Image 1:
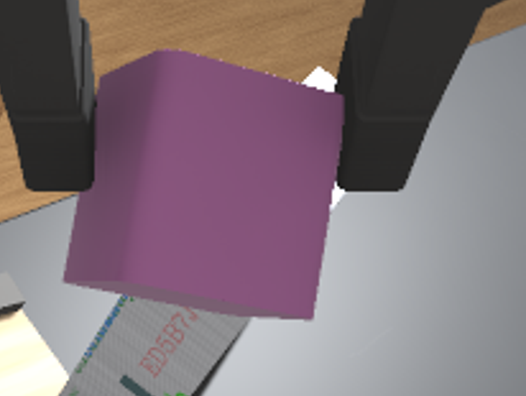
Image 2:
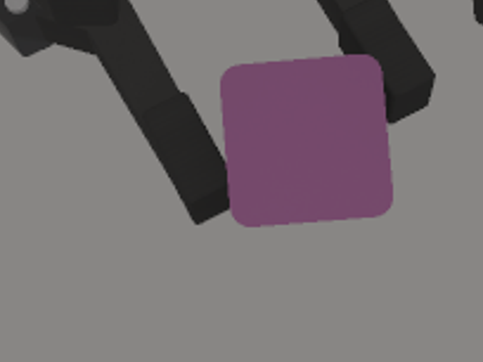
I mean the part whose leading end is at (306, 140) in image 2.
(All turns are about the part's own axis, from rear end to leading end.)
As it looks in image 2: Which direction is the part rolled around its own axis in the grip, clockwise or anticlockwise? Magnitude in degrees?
22° clockwise
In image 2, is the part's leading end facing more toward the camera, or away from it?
Toward
